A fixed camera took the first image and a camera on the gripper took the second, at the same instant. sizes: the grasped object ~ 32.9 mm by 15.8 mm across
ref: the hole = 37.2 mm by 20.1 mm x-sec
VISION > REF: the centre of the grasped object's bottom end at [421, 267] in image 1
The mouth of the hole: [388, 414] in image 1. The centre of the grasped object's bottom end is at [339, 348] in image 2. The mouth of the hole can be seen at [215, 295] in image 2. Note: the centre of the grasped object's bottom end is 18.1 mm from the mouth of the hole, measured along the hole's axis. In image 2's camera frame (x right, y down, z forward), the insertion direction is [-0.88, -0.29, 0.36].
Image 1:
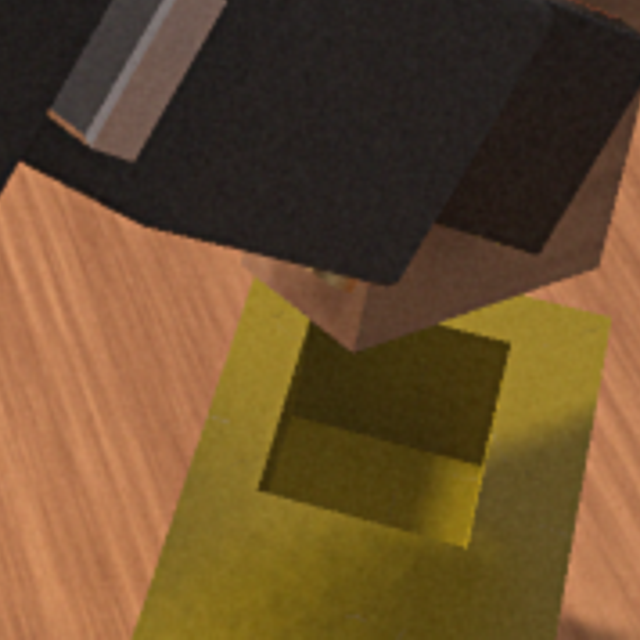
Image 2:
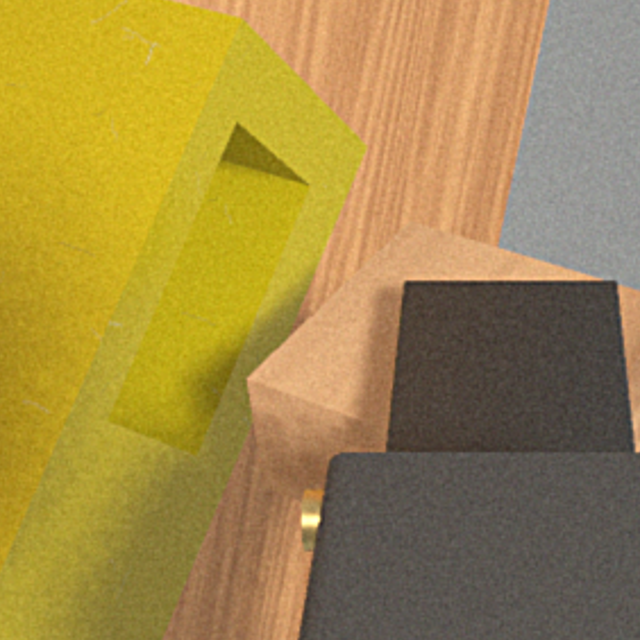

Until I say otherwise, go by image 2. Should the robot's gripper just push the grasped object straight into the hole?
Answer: No. Roll the grasped object 38 degrees counterclockwise, as seen from its tail end. Then slide it straight in.
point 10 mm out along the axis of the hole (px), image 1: [407, 329]
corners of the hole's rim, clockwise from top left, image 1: [317, 293], [511, 343], [467, 547], [256, 490]
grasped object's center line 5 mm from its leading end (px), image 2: [376, 361]
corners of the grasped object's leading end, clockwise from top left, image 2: [246, 378], [409, 220], [415, 324], [263, 486]
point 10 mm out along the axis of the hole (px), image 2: [285, 318]
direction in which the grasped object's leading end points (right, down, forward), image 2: [-0.88, -0.30, 0.36]
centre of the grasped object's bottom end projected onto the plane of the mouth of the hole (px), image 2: [211, 305]
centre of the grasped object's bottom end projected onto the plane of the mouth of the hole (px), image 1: [386, 421]
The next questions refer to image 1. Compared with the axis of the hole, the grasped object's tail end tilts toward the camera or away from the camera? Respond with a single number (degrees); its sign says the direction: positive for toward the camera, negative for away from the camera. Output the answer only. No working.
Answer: 0
